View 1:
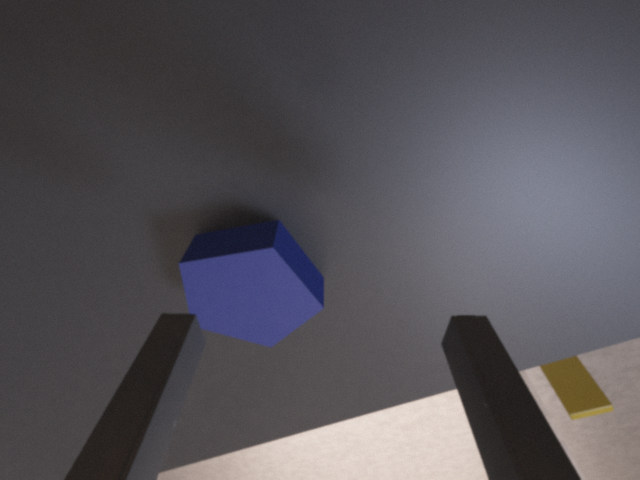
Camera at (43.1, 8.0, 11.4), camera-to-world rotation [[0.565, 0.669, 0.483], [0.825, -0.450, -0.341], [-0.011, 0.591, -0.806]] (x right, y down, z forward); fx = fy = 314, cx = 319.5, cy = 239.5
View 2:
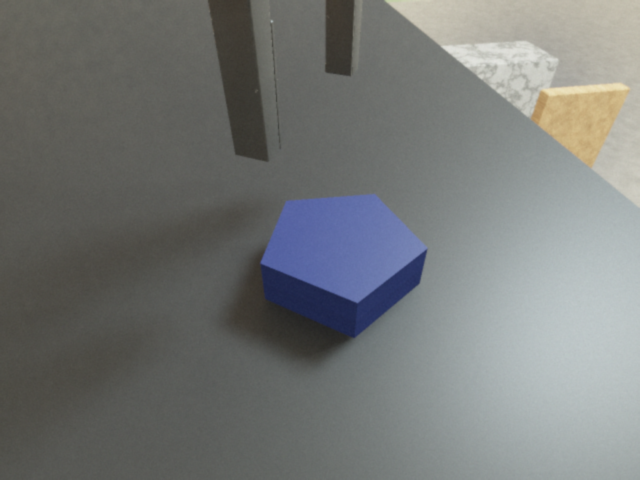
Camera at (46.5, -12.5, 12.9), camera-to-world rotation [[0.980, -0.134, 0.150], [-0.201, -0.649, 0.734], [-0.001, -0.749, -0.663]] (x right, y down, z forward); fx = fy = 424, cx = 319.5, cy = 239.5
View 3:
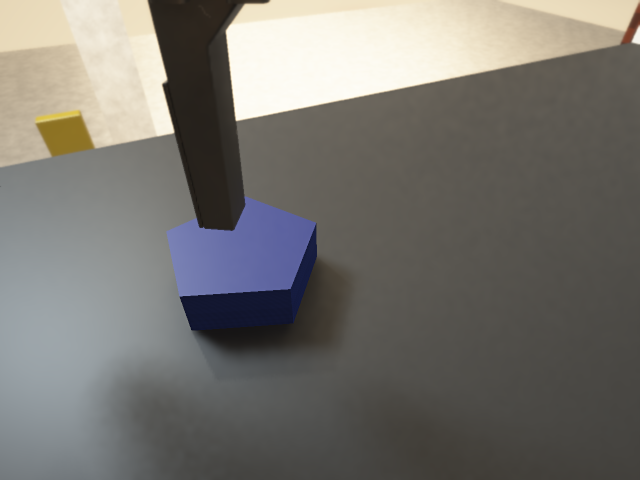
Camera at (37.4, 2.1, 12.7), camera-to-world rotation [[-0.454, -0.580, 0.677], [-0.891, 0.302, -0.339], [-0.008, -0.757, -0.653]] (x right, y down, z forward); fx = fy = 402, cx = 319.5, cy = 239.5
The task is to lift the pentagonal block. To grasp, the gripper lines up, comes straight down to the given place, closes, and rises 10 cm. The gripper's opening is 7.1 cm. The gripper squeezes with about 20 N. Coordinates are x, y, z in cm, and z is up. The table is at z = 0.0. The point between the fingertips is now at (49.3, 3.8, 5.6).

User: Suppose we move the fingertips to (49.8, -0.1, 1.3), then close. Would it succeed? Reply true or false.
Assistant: true

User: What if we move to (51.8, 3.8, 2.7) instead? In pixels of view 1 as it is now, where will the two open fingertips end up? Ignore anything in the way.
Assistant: (268, 302) and (446, 304)

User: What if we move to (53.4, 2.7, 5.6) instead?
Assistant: (265, 398) and (459, 400)
